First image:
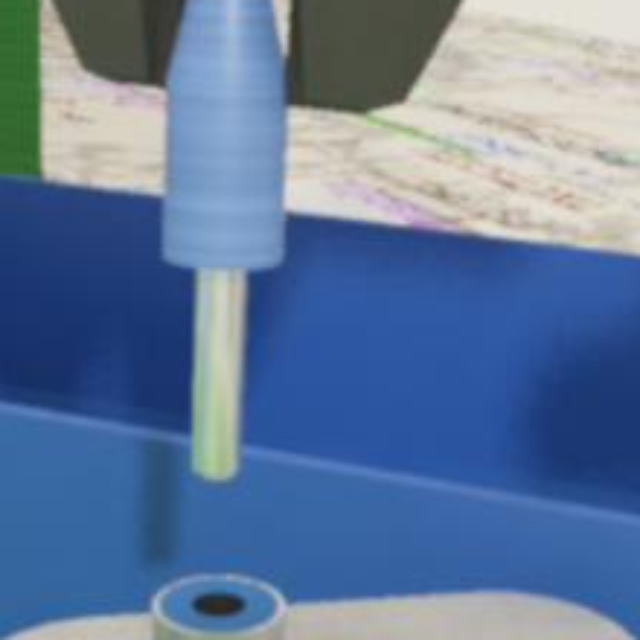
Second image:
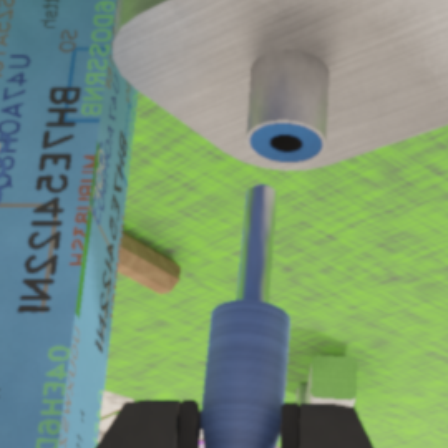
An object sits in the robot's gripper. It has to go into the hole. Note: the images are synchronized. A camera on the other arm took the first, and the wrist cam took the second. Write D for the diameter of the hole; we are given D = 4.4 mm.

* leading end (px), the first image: (216, 474)
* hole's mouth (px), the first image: (218, 604)
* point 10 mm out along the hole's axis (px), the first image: (221, 490)
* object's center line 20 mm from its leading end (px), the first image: (223, 232)
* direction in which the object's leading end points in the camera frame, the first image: [-0.05, 0.97, 0.26]
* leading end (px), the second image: (262, 190)
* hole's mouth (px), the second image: (286, 143)
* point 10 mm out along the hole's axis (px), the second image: (282, 210)
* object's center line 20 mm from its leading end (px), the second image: (249, 333)
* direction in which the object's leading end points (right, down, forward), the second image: [0.06, -0.91, 0.41]
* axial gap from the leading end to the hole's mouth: 9.5 mm
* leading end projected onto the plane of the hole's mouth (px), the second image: (266, 125)
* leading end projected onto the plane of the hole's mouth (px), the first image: (214, 579)

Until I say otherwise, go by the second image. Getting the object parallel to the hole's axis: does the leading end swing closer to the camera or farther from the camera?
closer

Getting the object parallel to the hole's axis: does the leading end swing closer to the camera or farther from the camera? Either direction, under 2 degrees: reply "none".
closer

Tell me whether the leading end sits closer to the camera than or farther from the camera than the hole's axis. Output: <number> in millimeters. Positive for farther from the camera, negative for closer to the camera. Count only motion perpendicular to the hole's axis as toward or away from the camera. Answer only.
-3.8

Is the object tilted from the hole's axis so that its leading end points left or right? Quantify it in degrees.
1.1 degrees right

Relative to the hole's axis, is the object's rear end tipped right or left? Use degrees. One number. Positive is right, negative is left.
-1.1

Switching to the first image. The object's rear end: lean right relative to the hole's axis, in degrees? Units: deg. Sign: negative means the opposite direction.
0.7
